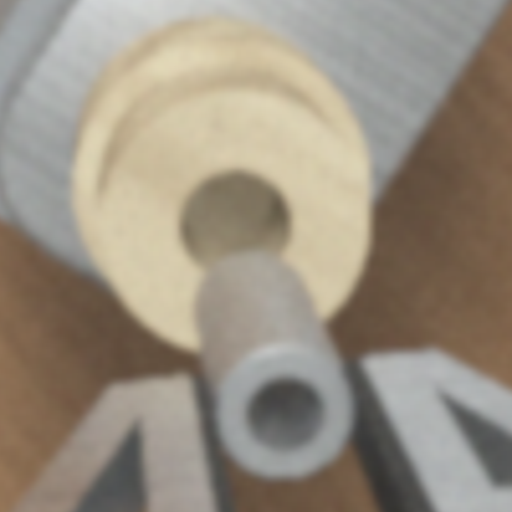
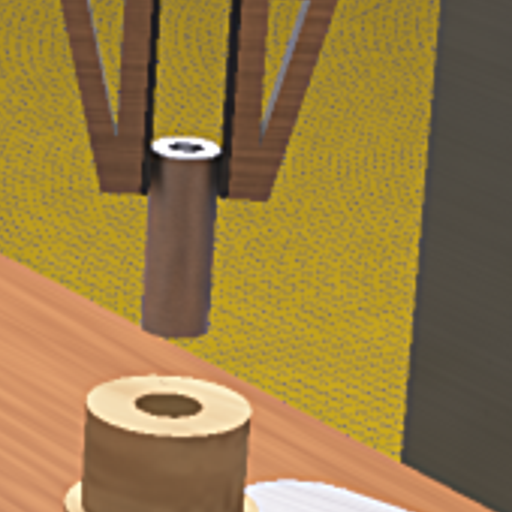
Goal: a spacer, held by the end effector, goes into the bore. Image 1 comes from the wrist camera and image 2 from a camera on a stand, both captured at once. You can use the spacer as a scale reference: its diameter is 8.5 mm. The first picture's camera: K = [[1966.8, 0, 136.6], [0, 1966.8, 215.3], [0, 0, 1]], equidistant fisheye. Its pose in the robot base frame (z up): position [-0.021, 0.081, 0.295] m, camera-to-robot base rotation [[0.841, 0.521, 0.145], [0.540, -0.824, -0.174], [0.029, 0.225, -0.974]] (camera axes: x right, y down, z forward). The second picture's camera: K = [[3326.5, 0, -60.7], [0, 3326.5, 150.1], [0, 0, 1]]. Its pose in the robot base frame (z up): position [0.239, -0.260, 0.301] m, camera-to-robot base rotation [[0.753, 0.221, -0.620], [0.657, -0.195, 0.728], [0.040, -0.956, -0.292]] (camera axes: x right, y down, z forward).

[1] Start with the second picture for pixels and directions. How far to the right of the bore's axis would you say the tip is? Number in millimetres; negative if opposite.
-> 0.1
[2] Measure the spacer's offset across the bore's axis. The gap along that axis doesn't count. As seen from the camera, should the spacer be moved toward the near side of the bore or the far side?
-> far
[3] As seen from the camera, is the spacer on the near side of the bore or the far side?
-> near
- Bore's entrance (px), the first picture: x=235, y=225
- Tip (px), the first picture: x=252, y=308
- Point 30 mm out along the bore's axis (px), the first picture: x=273, y=336
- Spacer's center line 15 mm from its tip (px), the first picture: x=272, y=372
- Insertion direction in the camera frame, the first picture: [-0.03, -0.22, 0.97]
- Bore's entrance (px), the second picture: x=168, y=405
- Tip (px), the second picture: x=174, y=327
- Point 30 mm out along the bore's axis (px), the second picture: x=183, y=178
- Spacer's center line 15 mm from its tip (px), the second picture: x=182, y=212
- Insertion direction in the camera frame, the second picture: [-0.04, 0.96, 0.29]
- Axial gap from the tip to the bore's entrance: 11.7 mm
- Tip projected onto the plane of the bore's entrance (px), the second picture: x=169, y=415
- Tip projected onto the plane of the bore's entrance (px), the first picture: x=239, y=267
